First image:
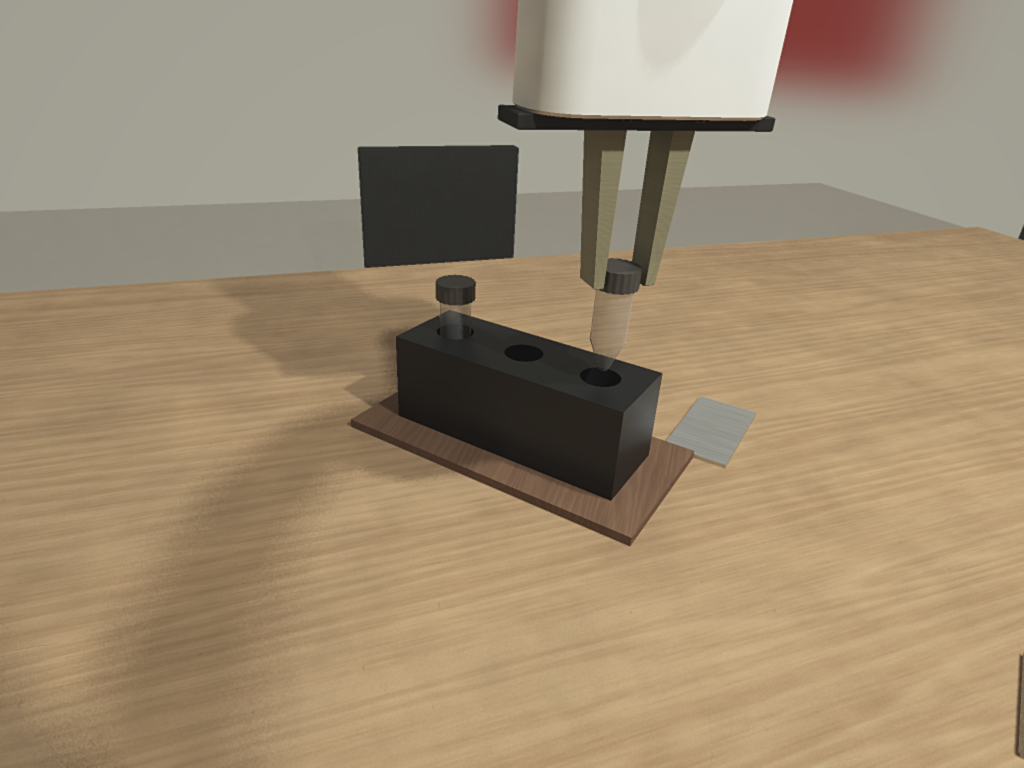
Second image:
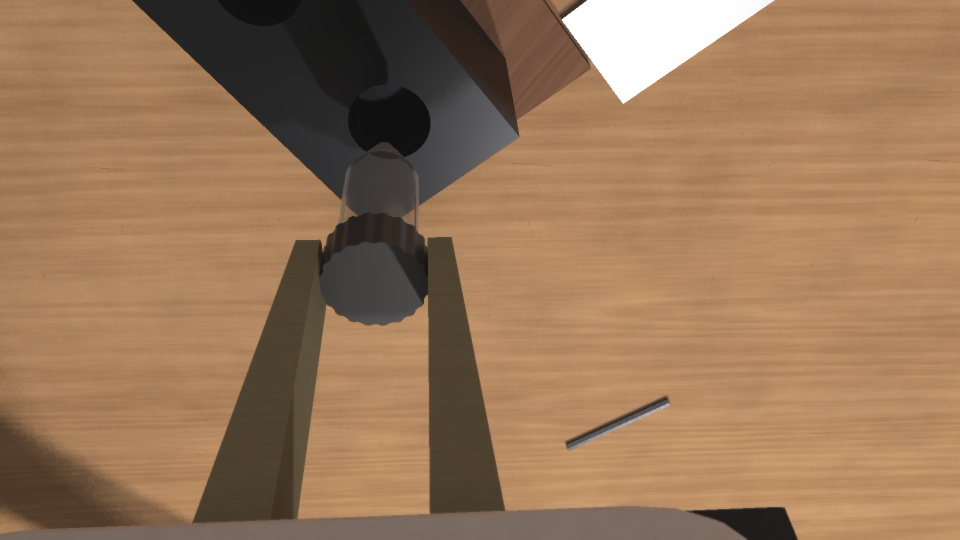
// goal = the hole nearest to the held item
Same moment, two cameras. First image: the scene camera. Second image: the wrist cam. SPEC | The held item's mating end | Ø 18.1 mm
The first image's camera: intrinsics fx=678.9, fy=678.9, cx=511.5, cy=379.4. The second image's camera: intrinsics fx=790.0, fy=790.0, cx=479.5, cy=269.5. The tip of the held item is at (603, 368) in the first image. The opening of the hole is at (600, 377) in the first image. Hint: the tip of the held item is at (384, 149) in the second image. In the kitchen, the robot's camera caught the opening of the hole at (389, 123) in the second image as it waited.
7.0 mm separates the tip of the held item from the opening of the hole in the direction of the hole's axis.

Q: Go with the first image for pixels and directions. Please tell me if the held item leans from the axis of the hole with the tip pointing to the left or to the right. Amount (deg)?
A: left, 1.1 degrees
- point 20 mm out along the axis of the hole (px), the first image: (604, 342)
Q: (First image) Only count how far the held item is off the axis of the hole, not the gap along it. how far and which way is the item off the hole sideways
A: 1.0 mm right
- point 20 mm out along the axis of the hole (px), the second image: (385, 161)
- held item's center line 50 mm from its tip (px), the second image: (375, 270)
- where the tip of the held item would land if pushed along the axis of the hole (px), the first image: (601, 380)
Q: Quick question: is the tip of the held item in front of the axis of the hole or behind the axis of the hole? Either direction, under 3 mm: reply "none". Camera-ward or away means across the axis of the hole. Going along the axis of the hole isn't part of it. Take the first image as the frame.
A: in front
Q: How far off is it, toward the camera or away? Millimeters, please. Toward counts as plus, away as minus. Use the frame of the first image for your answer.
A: +4.1 mm
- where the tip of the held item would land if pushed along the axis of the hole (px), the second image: (385, 136)
